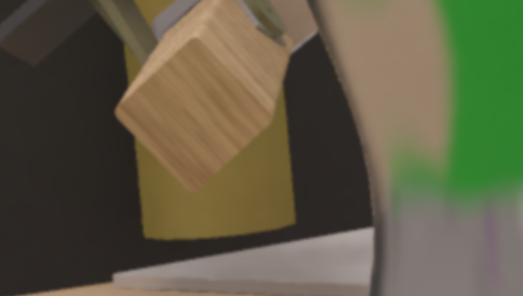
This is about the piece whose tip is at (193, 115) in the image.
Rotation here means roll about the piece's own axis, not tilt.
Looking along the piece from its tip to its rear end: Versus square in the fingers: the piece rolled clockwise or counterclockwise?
counterclockwise

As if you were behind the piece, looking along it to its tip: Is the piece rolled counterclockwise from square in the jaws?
no

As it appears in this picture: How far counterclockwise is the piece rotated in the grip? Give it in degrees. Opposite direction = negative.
2
